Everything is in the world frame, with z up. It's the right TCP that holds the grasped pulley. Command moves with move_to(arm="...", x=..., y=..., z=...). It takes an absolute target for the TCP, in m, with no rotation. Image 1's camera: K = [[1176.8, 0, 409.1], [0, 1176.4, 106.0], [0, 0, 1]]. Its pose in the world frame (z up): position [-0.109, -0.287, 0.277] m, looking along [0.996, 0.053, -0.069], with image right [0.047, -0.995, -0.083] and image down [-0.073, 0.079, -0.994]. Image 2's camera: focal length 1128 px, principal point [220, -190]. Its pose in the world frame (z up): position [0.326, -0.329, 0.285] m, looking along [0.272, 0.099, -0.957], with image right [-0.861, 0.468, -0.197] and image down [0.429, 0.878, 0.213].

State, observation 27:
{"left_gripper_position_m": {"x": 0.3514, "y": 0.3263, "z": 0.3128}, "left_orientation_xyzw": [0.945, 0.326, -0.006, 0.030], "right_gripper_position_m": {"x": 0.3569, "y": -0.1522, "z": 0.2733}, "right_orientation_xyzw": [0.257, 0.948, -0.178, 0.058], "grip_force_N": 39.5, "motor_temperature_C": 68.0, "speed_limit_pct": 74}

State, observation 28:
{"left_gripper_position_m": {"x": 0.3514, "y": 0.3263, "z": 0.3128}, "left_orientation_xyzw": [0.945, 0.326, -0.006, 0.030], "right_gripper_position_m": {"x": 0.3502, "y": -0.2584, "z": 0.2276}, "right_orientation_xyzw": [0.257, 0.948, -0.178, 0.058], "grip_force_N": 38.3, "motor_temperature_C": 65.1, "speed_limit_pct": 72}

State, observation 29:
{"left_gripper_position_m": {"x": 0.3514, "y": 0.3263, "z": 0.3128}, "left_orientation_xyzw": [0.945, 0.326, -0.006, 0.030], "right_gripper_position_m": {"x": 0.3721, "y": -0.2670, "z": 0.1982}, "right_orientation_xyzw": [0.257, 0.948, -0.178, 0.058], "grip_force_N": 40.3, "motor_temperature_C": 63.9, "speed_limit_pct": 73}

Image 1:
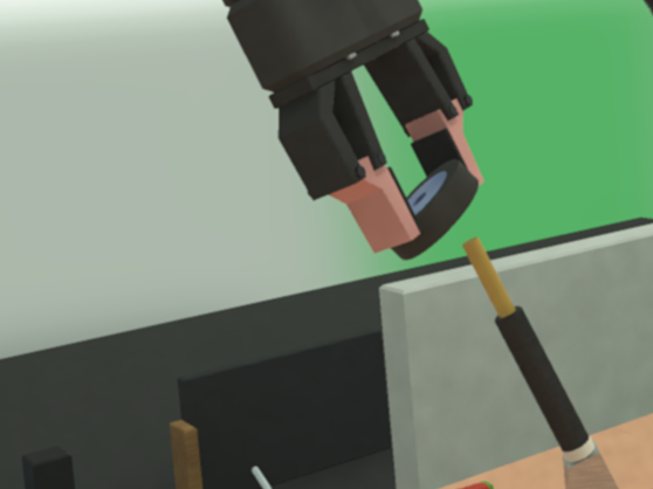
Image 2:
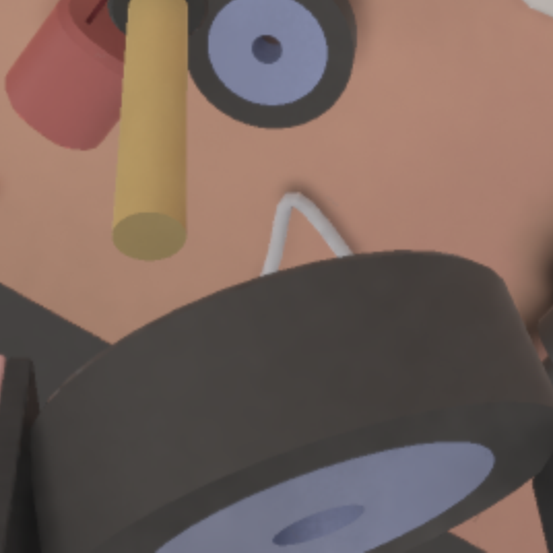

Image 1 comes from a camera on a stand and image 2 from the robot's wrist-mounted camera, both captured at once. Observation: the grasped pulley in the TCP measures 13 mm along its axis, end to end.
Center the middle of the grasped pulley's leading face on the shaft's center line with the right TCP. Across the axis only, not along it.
move_to(arm="right", x=0.3826, y=-0.2723, z=0.2007)

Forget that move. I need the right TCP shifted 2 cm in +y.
move_to(arm="right", x=0.3721, y=-0.2470, z=0.1982)
